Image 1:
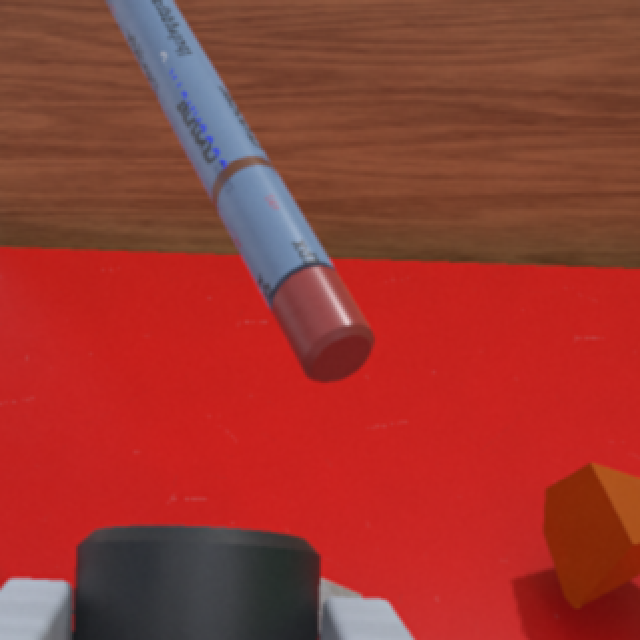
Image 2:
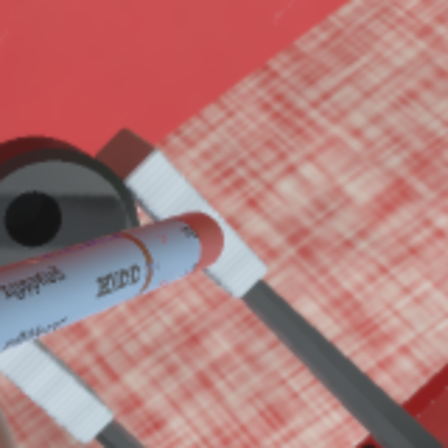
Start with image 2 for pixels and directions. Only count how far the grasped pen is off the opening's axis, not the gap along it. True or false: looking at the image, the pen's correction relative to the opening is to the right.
False
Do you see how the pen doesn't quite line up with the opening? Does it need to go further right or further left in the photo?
It needs to go further left.
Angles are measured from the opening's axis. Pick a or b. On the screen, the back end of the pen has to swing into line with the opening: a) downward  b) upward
a
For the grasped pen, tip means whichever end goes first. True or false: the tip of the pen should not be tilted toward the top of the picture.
False
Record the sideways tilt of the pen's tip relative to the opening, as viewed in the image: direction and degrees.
Right, 34°
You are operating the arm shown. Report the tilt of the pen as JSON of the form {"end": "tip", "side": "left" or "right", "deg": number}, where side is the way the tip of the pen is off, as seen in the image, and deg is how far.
{"end": "tip", "side": "right", "deg": 34}
